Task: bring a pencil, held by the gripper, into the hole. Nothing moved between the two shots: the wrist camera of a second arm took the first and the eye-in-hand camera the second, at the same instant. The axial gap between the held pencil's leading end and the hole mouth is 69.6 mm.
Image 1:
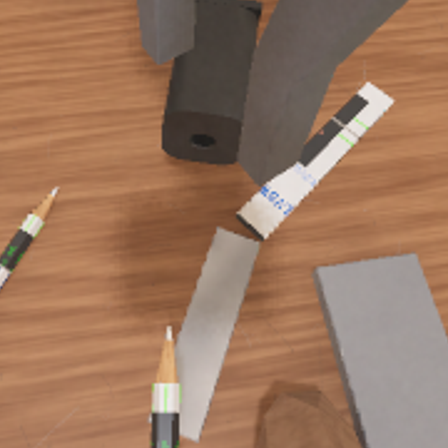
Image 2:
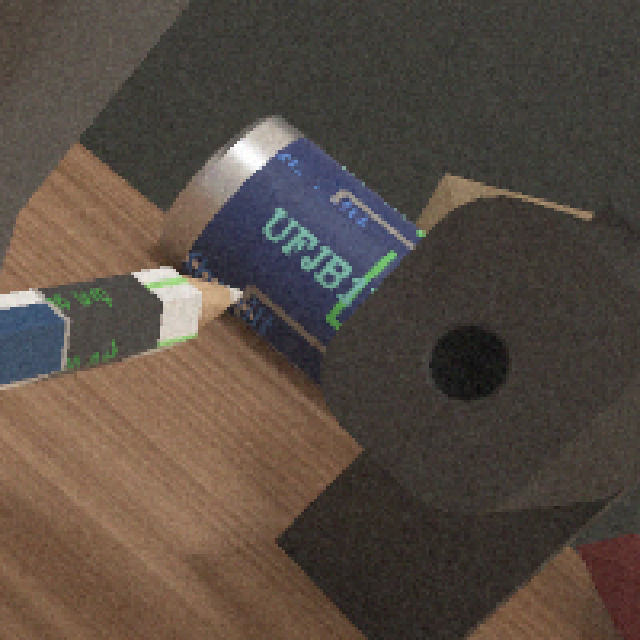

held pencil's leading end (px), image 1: (169, 326)
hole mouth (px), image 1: (202, 141)
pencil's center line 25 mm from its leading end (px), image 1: (165, 416)
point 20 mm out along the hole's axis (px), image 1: (195, 189)
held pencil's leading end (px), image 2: (238, 293)
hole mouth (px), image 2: (465, 363)
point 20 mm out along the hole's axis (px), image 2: (409, 358)
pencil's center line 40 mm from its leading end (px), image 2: (33, 336)
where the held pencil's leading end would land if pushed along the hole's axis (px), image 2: (474, 326)
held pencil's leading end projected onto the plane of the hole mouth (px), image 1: (196, 135)

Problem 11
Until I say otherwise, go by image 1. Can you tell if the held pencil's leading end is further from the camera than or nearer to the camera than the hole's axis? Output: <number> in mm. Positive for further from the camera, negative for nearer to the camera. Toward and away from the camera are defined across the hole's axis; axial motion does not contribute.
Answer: -4.2

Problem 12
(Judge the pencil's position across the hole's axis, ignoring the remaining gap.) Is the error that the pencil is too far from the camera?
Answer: No

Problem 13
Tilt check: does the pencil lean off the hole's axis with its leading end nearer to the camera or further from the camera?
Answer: nearer

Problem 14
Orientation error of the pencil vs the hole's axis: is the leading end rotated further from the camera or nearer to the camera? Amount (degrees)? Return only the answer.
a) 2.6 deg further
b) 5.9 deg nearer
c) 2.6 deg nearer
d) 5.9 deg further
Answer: b

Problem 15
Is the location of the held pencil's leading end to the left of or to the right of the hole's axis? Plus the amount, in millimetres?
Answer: left, 2.5 mm

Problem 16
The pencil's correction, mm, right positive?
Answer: 2.5 mm

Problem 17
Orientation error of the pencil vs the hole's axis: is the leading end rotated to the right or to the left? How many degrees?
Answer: left, 6.2 deg

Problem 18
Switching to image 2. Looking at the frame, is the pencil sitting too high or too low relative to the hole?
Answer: Too high

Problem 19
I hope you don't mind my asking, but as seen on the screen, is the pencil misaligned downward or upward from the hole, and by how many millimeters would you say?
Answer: Upward, 4.9 mm
